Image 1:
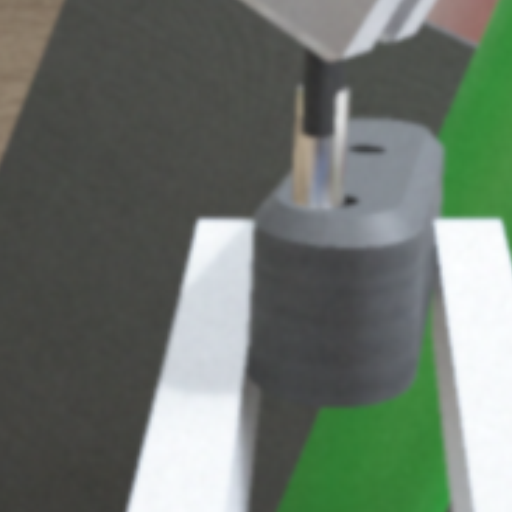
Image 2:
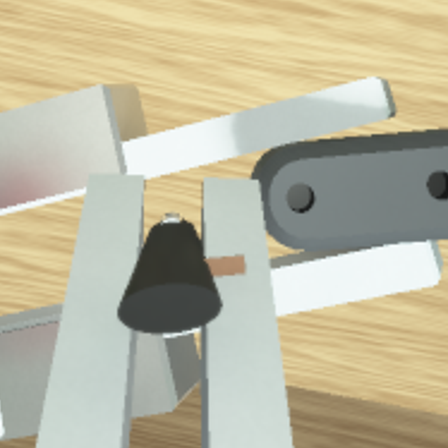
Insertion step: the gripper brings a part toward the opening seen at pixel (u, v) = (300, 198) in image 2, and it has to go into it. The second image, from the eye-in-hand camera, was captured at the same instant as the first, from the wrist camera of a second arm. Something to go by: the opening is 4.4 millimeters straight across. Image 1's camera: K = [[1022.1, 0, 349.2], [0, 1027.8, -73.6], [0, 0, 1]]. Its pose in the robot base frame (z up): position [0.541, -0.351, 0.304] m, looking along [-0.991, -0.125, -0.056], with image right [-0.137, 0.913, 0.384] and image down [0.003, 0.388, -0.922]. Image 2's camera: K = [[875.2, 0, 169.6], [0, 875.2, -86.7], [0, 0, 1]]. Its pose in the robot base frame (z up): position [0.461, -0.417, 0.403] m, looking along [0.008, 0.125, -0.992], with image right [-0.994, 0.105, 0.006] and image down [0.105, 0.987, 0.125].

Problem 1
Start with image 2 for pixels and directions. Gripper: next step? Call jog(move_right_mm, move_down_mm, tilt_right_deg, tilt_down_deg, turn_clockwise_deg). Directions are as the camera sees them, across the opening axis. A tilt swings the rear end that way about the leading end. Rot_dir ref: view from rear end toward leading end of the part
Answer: jog(19.6, -3.4, -1, 0, 0)
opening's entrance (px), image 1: (335, 200)
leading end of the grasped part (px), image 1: (317, 201)
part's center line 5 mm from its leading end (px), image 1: (321, 133)
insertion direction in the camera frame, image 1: [-0.05, 1.00, 0.01]
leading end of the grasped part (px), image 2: (172, 225)
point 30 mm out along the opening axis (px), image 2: (329, 221)
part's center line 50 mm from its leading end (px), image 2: (170, 293)
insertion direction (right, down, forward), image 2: [0.03, 0.22, 0.97]
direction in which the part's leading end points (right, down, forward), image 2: [0.01, 0.22, 0.98]
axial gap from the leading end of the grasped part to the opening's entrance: 5.3 mm
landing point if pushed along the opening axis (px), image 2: (173, 220)
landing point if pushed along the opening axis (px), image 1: (314, 273)
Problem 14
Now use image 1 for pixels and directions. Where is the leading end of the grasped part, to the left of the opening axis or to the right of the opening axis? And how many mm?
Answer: left, 1.5 mm
